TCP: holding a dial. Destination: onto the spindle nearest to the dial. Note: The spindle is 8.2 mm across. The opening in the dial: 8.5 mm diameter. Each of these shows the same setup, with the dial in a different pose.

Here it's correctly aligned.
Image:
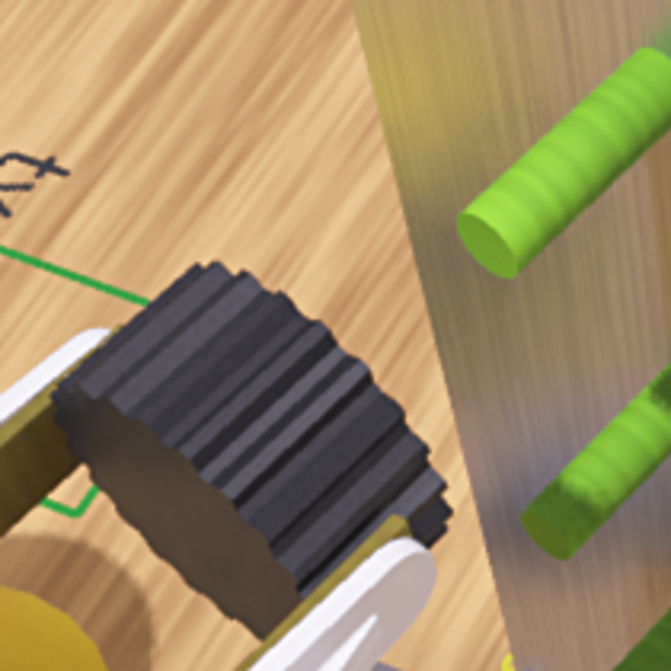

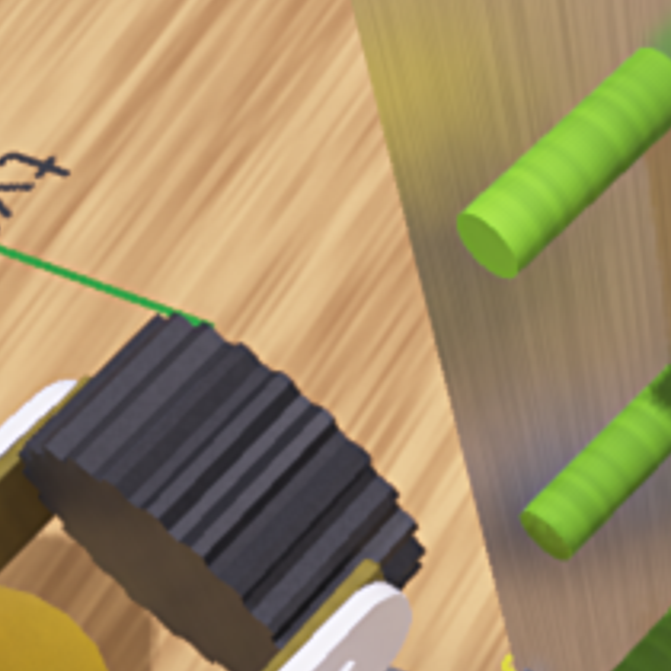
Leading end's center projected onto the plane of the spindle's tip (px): [486, 259]
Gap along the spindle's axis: 29 mm
